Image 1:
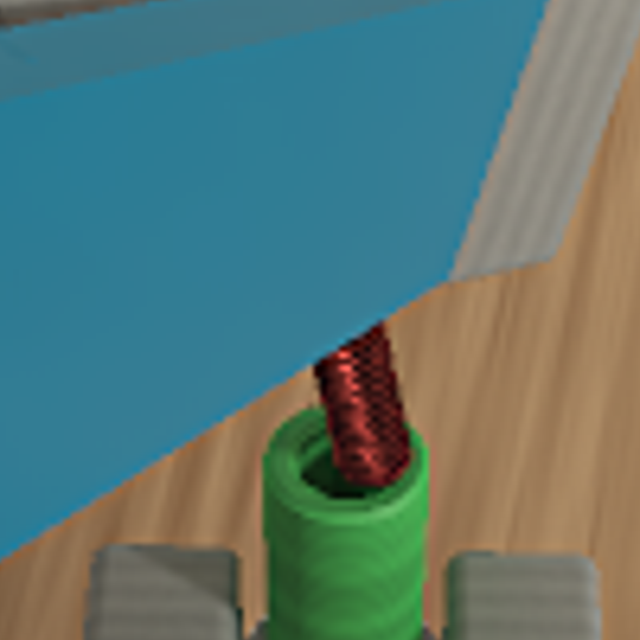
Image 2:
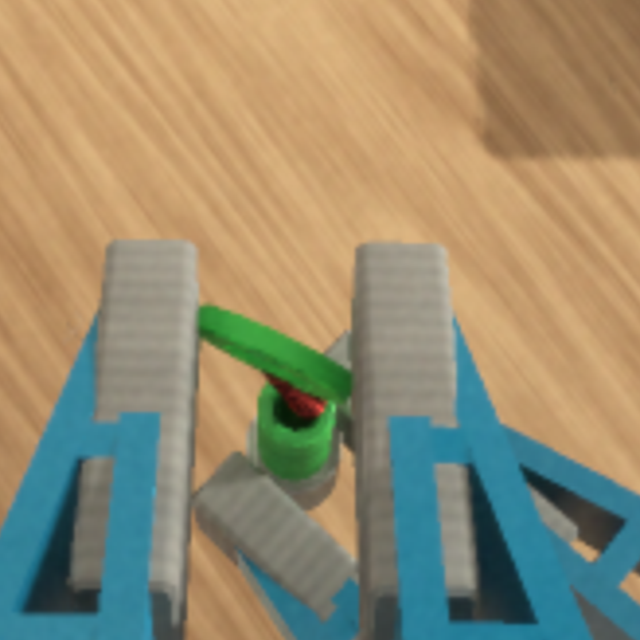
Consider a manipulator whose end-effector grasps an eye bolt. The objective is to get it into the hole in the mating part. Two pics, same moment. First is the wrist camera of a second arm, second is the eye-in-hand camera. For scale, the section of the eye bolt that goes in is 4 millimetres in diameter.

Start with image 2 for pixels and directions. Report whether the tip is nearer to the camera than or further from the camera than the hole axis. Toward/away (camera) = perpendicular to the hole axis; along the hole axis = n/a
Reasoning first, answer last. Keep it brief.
Image 2: tip at [309, 400], hole at [295, 406]
Image 1: tip at [375, 460], hole at [346, 456]
Let g be the gap along the axis, d the offset away from image 2's camera, and s the offset to the right in image 2
s ≈ 1.4 mm
In image 2 it looks 0.8 mm out along the axis: 0.26 g + 0.97 d - 0.02 s = 0.8
In image 1 it looks -0.2 mm out along the axis: 0.68 g + 0.45 d - 0.57 s = -0.2
Solving: g = 0.4 mm, d = 0.8 mm
Answer: Further
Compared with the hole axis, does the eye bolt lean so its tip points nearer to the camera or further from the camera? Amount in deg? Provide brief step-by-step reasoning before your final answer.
Tip at [309, 400]
30 mm back along its center line: [269, 349]
If it were straight, that would be at [316, 312]
The difference has a component of 39.7 px nearer to the camera
At about 10.68 px/mm, that's 39.7 / 10.68 = 3.7 mm
Its tail end leans asin(3.7 / 30) = 7° that way, so its tip points further from the camera
Answer: 7° further
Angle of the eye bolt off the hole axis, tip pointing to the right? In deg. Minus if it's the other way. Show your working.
Tip at [309, 400]
30 mm back along its center line: [269, 349]
If it were straight, that would be at [316, 312]
The difference has a component of 44.4 px to the left
At about 11.01 px/mm, that's 44.4 / 11.01 = 4.0 mm
Its tail end leans asin(4.0 / 30) = 8° that way, so its tip points to the right
Answer: 8
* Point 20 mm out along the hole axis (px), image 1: [353, 154]
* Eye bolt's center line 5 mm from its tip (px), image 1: [359, 389]
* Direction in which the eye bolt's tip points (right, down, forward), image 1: [0.19, 0.76, 0.62]
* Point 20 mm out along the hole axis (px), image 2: [298, 352]
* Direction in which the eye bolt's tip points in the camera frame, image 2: [0.17, 0.34, 0.92]
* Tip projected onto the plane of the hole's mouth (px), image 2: [309, 401]
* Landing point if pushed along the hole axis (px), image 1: [375, 467]
